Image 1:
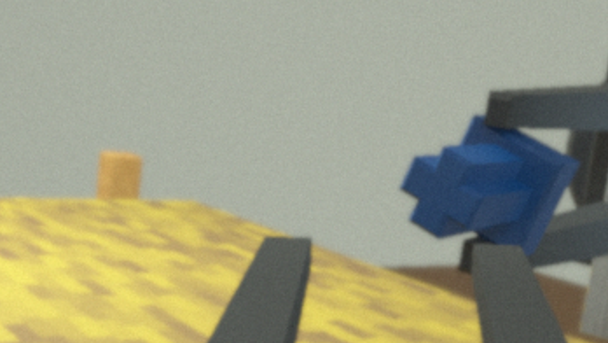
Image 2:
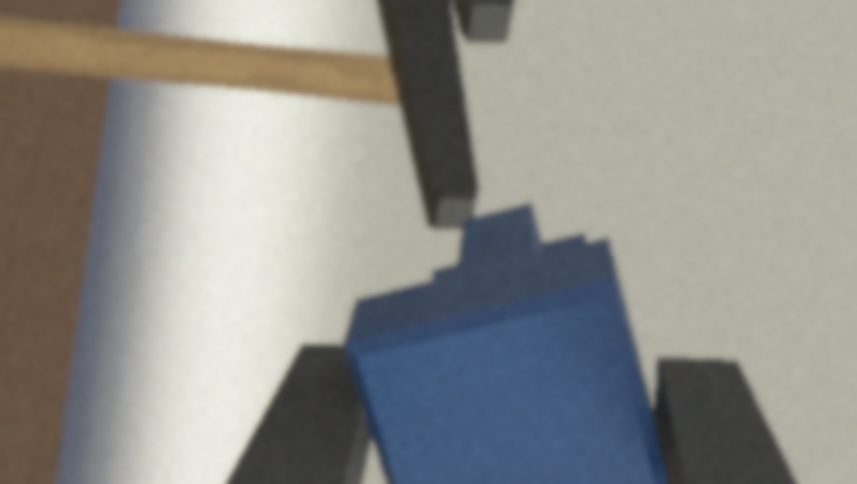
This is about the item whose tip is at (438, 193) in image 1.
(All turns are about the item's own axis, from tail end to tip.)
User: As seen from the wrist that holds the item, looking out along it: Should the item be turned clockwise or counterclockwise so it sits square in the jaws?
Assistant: Clockwise
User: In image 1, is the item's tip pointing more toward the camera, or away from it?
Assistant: Toward
